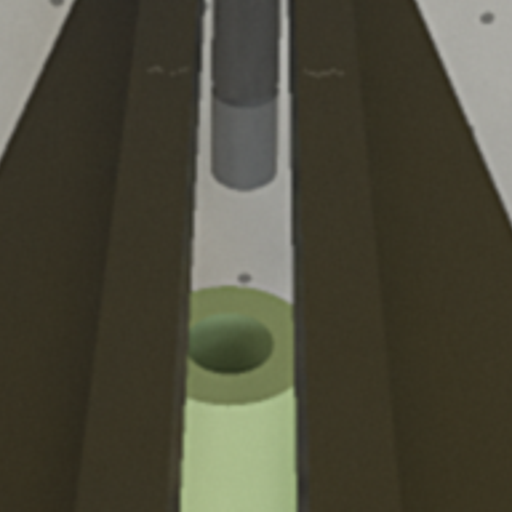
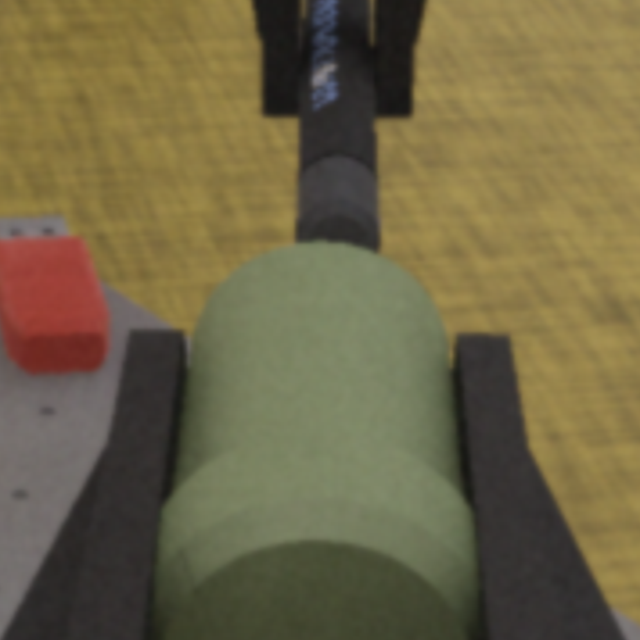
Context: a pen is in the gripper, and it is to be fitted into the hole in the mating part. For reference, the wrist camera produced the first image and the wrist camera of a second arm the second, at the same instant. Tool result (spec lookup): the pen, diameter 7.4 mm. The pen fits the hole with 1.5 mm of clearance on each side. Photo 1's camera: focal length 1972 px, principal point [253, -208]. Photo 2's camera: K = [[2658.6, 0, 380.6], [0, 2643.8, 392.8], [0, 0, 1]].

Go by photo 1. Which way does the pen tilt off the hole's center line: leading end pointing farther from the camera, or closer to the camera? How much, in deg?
0 degrees
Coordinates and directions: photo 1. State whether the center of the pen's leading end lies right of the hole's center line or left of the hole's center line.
right
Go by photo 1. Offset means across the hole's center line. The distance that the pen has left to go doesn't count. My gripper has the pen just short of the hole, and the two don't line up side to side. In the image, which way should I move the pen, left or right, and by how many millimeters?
Left, 1.4 mm
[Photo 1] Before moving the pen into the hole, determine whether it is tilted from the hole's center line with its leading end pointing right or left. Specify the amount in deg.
0 degrees
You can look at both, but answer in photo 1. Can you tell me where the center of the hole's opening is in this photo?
[229, 343]
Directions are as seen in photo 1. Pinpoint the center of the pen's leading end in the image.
[244, 177]
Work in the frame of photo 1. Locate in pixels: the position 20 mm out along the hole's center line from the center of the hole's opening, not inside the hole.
[231, 204]
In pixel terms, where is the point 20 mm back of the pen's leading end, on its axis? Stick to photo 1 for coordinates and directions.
[246, 23]
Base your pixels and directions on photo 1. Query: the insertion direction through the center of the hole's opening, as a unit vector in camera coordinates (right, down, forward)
[-0.01, 0.90, 0.44]
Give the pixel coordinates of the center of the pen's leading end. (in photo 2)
[338, 244]
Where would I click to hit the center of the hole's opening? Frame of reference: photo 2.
[319, 361]
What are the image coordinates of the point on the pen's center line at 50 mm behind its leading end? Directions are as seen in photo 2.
[337, 59]
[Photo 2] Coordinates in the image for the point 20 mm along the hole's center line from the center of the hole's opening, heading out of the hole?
[321, 260]
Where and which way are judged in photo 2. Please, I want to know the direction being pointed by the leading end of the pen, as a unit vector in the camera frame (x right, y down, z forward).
[0.02, 0.43, -0.90]
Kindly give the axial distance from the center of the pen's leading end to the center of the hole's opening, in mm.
23.8 mm
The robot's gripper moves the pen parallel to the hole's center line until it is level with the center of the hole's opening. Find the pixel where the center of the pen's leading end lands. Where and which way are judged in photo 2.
[338, 362]
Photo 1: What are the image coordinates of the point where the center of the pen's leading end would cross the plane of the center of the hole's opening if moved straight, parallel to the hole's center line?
[241, 343]
